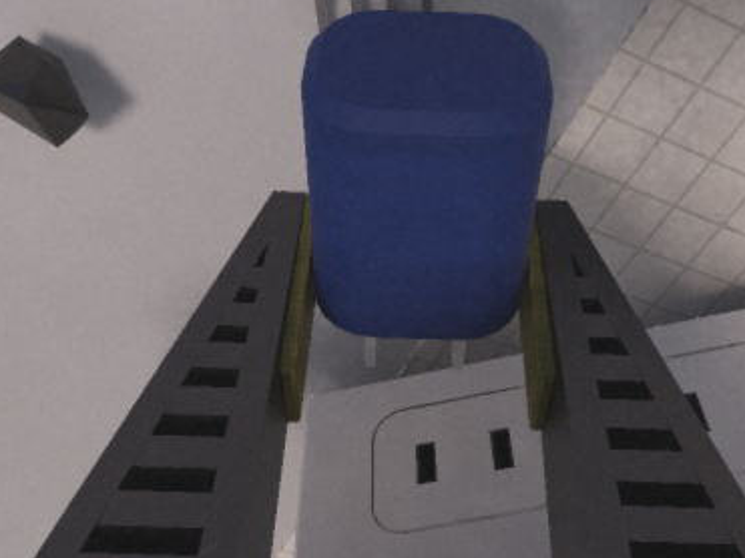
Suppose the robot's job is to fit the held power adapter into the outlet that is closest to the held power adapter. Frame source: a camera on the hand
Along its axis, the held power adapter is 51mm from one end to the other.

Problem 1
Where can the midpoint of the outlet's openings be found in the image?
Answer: (463, 455)
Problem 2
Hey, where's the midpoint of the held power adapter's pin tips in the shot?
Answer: (414, 353)
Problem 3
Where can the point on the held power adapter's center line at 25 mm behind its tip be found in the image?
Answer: (419, 230)
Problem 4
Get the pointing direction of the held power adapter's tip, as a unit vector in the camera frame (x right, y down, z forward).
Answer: [-0.03, 0.72, 0.69]
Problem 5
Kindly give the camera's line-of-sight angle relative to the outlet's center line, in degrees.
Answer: 39
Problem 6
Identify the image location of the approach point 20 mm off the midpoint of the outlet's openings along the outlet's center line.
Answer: (435, 374)
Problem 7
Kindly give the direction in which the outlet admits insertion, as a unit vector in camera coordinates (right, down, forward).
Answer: [0.25, 0.76, 0.60]
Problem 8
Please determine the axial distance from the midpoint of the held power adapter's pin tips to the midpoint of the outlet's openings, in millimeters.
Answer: 25
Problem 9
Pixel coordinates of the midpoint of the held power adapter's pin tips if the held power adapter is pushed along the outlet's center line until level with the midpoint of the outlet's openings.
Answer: (451, 455)
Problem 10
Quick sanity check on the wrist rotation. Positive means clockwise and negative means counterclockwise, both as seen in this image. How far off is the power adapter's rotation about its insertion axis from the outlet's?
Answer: 3°
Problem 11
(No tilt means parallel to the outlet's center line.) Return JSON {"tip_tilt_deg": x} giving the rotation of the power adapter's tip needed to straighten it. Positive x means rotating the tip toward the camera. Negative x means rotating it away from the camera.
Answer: {"tip_tilt_deg": 9}
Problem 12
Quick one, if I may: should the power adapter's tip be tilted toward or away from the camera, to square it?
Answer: Toward
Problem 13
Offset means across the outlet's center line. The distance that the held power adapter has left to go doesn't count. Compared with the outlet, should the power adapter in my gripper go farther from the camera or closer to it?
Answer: It should go closer to the camera.
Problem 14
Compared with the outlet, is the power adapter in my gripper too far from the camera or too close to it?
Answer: It's too far from the camera.
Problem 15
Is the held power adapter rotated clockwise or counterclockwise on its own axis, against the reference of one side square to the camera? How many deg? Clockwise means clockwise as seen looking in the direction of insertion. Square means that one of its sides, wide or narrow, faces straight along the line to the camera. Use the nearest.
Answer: 1° counterclockwise
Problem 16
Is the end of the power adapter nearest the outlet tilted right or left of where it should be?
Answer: left
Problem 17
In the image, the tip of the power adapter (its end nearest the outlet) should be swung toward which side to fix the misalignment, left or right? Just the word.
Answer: right
